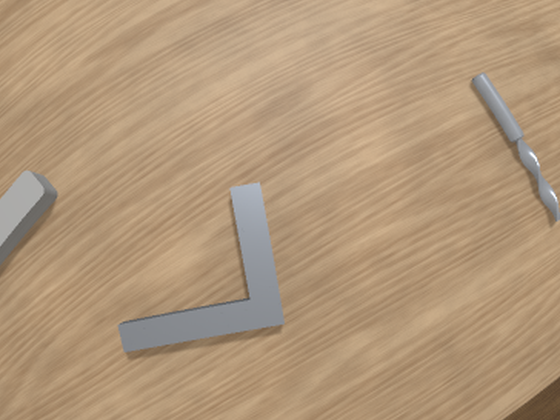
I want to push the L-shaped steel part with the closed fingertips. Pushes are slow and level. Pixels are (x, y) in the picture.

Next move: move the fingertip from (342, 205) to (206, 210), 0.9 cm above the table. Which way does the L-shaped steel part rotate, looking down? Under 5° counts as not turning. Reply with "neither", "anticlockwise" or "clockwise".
anticlockwise
